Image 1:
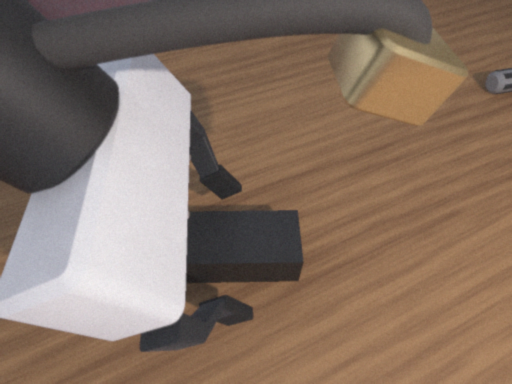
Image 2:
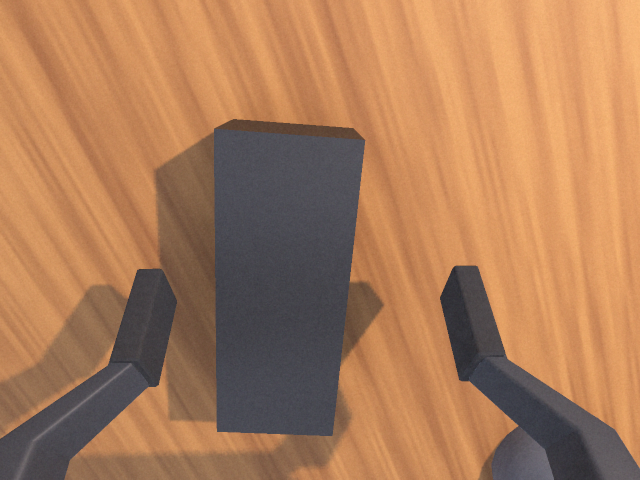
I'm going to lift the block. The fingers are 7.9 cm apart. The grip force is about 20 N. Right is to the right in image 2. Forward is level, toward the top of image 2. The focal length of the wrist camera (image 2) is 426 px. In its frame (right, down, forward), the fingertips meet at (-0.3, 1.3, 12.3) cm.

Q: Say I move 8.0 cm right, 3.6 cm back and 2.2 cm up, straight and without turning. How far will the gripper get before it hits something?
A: About 1.3 cm
